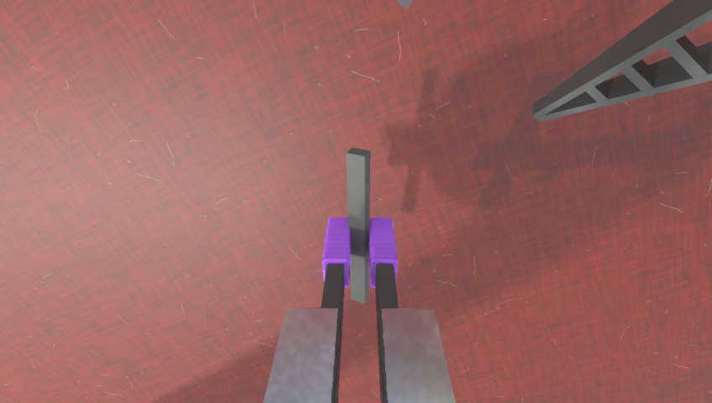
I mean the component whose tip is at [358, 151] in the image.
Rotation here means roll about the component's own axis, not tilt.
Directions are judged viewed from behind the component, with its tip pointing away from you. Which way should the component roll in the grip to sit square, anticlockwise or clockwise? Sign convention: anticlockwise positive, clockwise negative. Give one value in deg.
-24
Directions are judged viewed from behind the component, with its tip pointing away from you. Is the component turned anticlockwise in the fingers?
Yes
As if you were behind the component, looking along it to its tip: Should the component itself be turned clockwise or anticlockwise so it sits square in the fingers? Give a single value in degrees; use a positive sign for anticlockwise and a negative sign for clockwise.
-24
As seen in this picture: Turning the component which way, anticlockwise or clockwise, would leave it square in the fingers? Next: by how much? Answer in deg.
24° anticlockwise
